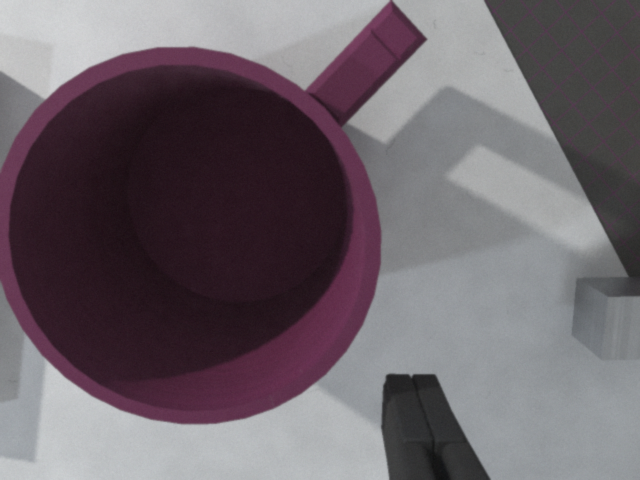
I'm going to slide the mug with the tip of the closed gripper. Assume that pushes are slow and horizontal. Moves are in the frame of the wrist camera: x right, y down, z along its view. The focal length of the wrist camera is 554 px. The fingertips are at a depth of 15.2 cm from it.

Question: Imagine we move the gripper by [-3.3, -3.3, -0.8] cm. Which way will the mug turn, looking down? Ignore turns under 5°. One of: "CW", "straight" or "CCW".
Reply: straight
